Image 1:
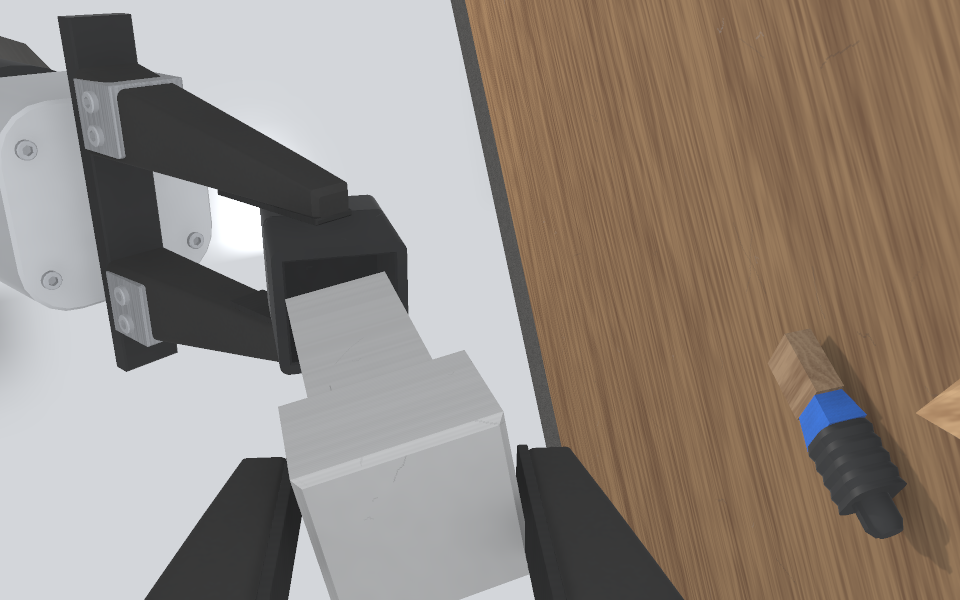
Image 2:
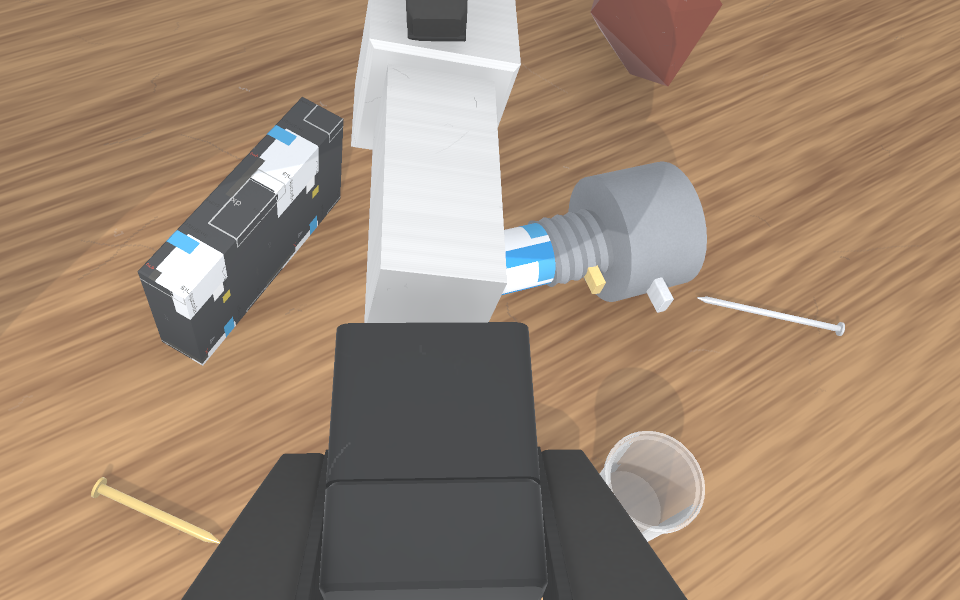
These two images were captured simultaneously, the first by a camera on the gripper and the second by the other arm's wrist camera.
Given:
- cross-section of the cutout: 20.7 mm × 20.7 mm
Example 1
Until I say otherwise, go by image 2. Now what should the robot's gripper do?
Roll the grasped square peg 11.3 deg clockwise, as seen from its back end. Then push it straight in.
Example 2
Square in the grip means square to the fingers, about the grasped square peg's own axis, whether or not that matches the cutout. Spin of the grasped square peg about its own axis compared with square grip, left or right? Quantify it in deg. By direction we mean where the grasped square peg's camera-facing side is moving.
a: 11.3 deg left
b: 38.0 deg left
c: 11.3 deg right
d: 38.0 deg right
c
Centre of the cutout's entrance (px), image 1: x=343, y=309
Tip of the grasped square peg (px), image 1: x=347, y=329
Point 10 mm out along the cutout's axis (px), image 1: x=351, y=330
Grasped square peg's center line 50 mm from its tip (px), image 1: x=405, y=486
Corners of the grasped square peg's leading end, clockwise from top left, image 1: x=285, y=299, x=384, y=271, x=406, y=357, x=311, y=386
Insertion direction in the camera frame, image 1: [-0.29, -0.38, 0.88]
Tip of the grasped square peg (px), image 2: x=432, y=310
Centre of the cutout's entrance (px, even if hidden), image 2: x=433, y=369
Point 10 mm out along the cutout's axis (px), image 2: x=433, y=310
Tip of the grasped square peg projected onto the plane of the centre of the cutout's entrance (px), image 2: x=432, y=367
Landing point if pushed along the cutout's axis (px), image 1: x=340, y=309
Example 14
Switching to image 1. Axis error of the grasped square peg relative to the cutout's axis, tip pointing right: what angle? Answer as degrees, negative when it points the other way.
0.0
